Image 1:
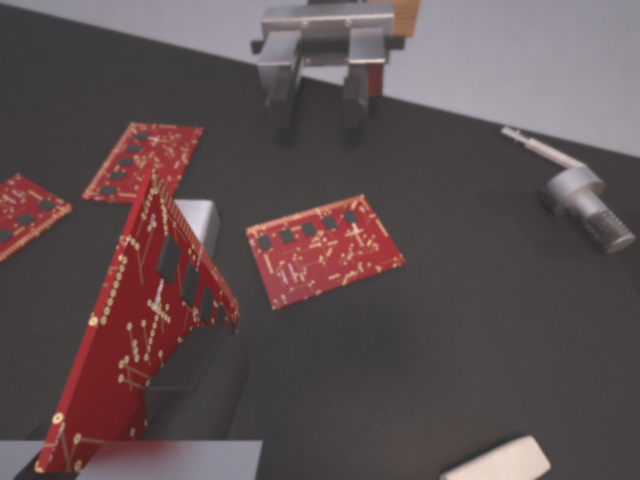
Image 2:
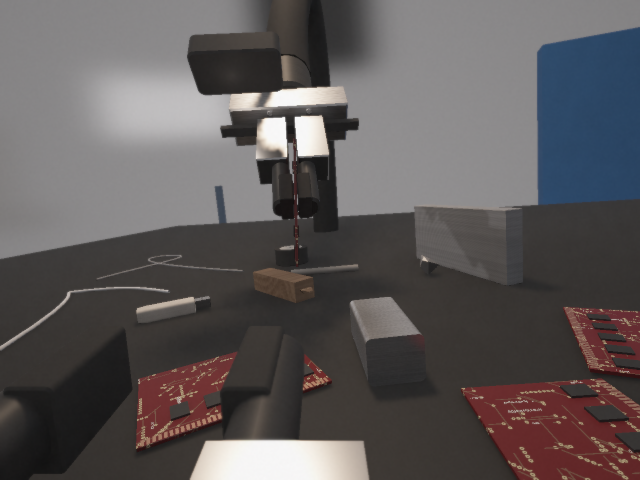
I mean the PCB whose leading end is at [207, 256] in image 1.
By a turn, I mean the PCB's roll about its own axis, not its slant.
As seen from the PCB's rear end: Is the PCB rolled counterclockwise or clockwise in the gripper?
Counterclockwise
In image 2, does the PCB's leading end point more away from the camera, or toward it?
Toward
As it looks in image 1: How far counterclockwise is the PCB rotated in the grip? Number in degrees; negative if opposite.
3
